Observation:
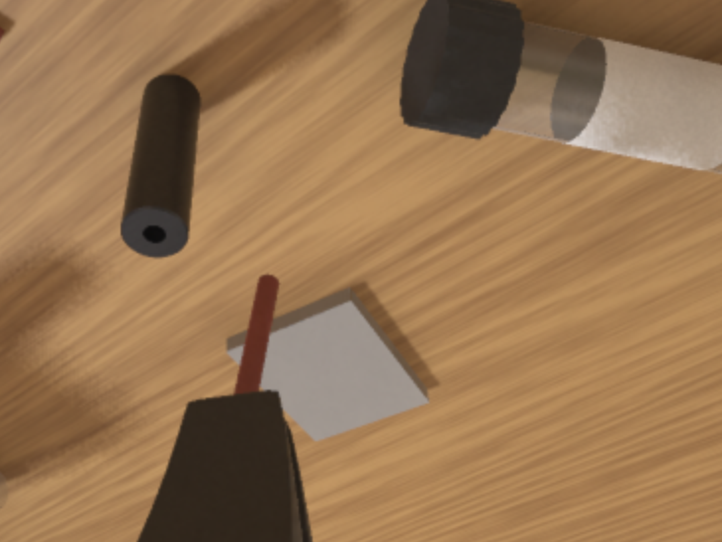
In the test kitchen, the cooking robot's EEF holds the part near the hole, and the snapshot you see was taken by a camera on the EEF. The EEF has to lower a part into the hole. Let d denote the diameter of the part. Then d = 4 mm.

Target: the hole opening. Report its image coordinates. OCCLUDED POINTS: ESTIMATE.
(154, 234)
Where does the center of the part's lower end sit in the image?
(268, 282)
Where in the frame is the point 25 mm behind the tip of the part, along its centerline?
(247, 386)
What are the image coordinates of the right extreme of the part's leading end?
(279, 284)
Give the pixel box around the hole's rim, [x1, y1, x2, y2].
[142, 225, 166, 243]
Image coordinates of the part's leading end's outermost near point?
(269, 274)
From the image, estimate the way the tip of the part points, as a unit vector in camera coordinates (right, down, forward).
[0.13, -0.74, 0.67]
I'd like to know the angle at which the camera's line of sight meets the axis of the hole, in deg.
42°
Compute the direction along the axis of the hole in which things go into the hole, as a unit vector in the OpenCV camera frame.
[-0.02, -0.76, 0.65]
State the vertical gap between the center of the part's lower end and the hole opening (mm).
3.0 mm
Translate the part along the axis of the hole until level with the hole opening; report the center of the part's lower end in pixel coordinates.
(268, 271)
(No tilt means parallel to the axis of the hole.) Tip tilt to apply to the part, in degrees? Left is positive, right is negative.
+8°
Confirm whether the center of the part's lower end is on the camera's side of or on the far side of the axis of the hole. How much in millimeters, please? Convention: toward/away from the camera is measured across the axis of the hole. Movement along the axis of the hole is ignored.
Far side, 7.1 mm
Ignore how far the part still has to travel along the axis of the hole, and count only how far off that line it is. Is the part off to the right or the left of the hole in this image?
The right
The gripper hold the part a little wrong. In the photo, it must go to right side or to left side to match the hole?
Left side
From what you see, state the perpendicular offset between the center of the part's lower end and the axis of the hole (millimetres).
22.2 mm
